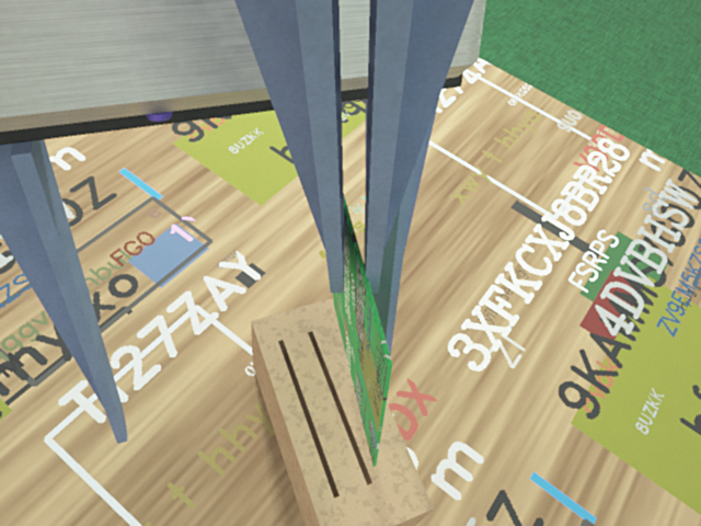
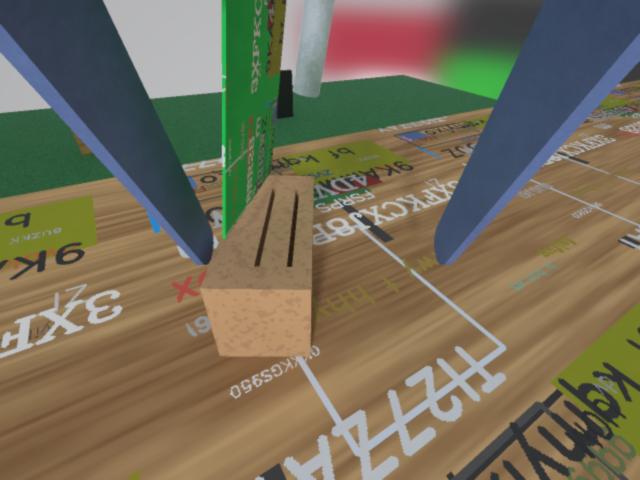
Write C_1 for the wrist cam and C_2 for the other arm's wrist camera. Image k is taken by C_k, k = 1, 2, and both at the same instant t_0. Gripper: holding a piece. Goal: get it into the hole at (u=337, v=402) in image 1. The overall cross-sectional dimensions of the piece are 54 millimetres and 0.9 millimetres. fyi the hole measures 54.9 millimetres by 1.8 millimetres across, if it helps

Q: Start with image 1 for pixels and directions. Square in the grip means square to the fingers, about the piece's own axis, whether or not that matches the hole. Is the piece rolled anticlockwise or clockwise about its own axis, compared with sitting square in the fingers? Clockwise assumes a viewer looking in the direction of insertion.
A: Anticlockwise
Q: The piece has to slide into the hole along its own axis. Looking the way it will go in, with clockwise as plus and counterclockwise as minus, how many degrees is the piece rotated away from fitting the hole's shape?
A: +8°
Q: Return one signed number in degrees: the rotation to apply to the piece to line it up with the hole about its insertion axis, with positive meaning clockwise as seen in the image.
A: -8
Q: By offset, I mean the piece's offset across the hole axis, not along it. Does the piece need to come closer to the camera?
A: Yes.
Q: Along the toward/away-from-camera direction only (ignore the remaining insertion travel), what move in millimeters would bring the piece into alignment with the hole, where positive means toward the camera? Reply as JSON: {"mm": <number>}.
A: {"mm": 4.3}
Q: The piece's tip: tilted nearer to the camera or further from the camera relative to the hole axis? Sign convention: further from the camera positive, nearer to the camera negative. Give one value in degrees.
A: 6
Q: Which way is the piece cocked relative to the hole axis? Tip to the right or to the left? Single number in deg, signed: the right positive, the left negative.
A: 6
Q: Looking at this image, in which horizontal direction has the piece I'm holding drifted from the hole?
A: To the right.
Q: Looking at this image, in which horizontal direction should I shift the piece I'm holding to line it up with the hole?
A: To the left.
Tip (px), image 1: (353, 380)
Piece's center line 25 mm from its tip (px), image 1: (353, 351)
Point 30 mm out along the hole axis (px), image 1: (348, 363)
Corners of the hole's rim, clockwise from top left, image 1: (308, 333), (313, 332), (372, 481), (366, 483)
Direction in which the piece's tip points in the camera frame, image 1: [0.00, 0.51, 0.86]
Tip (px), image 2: (251, 199)
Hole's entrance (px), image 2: (267, 220)
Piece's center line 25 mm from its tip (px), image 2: (255, 132)
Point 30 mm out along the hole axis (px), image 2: (260, 147)
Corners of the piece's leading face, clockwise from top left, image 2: (268, 173), (270, 173), (227, 237), (224, 236)
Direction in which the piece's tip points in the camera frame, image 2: [-0.18, 0.79, 0.58]
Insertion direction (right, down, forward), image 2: [-0.03, 0.79, 0.62]
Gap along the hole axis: 10.5 mm
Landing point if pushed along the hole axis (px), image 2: (254, 222)
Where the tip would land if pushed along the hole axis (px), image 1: (349, 393)
